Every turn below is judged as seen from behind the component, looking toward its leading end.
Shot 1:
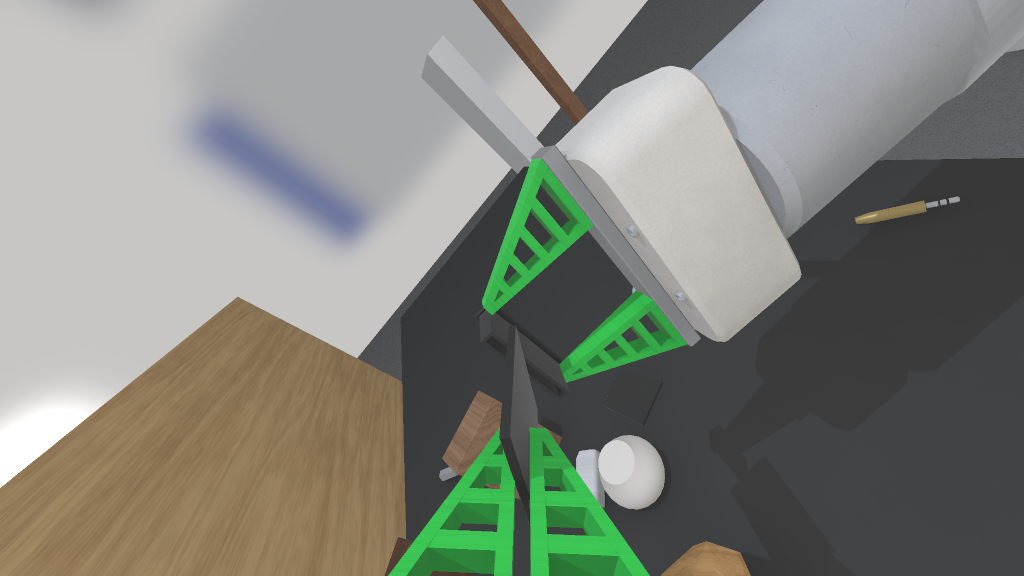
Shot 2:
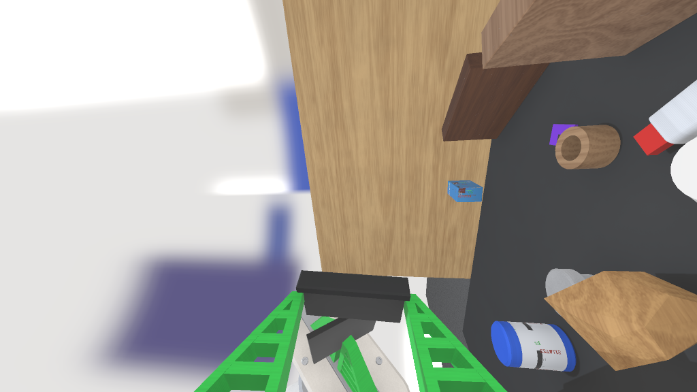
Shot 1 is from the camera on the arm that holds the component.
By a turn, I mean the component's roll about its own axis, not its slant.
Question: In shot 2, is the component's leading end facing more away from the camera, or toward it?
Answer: toward
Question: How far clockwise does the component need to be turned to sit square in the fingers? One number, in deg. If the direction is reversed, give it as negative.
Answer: 12
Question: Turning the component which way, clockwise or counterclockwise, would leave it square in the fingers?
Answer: clockwise
